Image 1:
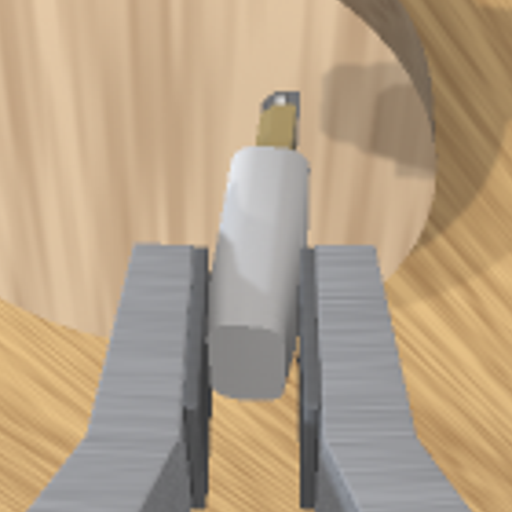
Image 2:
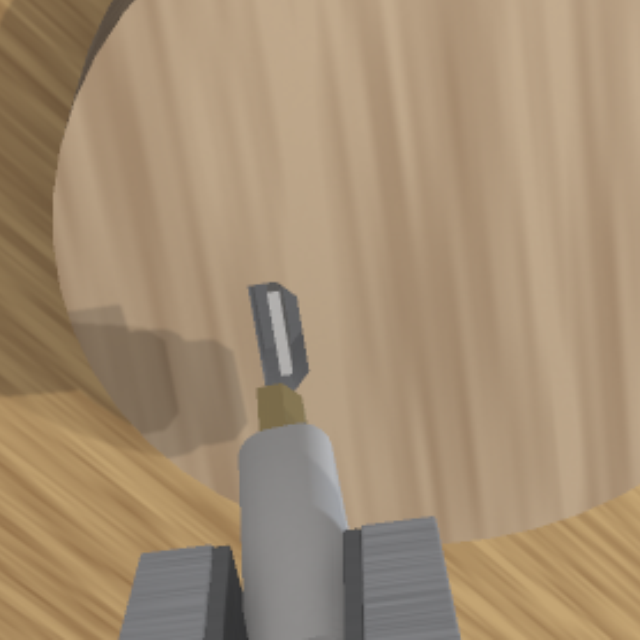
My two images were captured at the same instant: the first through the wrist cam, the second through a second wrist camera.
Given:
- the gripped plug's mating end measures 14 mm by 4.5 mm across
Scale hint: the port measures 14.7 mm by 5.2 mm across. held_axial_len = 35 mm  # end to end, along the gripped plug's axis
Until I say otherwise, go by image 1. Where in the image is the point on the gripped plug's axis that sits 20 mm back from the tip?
[261, 260]

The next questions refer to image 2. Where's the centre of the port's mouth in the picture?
[280, 338]

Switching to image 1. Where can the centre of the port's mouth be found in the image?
[279, 130]

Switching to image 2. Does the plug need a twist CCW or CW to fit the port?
It needs a 2° twist CW.

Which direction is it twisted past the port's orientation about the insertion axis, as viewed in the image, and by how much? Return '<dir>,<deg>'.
counterclockwise,2

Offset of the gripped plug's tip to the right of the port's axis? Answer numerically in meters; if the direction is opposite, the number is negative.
0.0002

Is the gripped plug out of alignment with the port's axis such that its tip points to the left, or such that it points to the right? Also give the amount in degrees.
1° left

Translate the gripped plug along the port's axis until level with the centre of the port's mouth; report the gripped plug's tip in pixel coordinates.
[285, 384]

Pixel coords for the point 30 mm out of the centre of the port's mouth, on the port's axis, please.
[293, 533]

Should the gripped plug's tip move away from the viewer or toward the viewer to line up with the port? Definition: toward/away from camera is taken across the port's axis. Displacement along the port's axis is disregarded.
toward

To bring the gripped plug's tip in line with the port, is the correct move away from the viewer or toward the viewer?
toward

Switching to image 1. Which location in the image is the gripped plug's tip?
[278, 142]

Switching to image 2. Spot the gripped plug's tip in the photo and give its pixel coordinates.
[289, 436]

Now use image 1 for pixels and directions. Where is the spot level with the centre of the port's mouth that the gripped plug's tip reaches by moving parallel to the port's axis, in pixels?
[283, 97]

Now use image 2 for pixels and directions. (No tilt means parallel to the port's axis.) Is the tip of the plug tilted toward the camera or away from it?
away

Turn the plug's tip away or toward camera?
toward

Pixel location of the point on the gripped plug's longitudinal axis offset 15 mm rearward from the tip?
[298, 536]

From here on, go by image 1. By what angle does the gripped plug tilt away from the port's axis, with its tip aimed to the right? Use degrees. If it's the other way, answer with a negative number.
1
